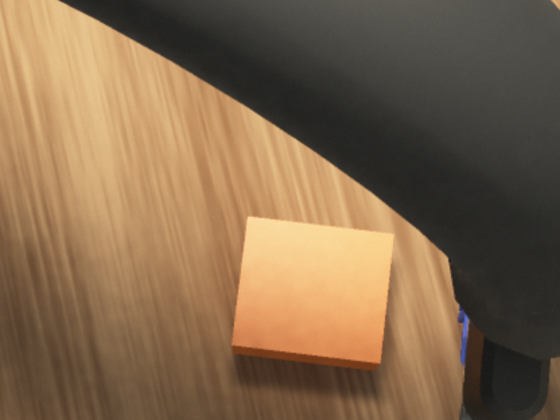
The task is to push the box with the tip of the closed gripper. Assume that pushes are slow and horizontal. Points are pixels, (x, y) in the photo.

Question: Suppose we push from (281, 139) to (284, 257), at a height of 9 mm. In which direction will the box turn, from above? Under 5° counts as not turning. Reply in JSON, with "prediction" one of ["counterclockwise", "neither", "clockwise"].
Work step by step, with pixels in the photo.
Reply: In the photo, it goes mostly down.
The center of mass is at (311, 294).
The push's line passes left of the center of mass.
Pushing down, left of the center of mass, turns it counterclockwise.
Answer: {"prediction": "counterclockwise"}
